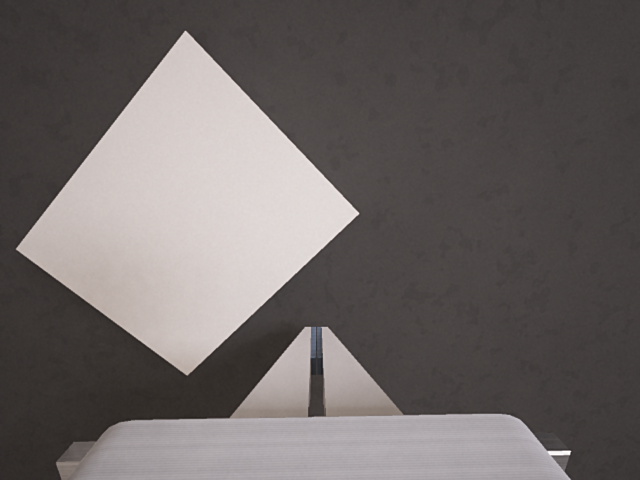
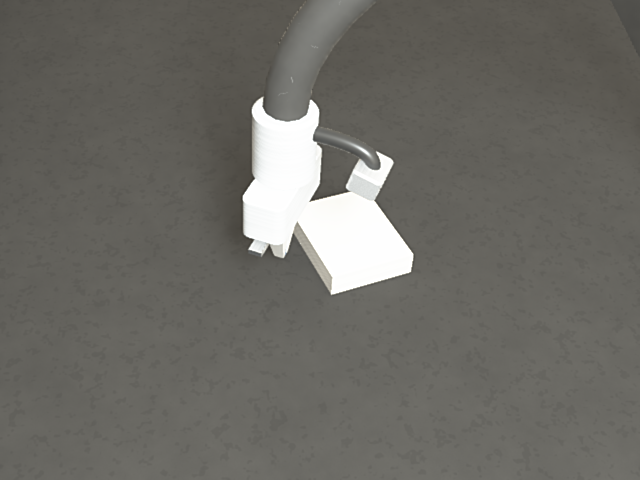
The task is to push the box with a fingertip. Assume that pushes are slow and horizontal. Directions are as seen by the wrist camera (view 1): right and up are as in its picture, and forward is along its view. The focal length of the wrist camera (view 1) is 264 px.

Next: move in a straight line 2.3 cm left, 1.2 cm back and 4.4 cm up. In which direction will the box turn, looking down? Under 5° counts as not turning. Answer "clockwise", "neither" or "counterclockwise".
counterclockwise

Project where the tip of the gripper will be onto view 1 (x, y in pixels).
[262, 243]

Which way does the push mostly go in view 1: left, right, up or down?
up

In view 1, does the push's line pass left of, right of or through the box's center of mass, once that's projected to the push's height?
Right of it

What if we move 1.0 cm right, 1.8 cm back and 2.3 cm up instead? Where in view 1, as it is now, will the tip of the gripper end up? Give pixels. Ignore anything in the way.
[340, 295]

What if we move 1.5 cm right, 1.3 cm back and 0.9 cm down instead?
[351, 366]
